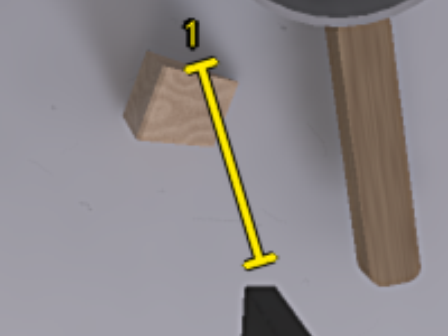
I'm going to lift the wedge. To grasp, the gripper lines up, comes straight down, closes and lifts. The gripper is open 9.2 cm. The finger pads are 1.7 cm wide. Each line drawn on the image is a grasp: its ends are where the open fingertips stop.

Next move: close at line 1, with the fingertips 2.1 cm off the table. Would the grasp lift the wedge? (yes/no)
no
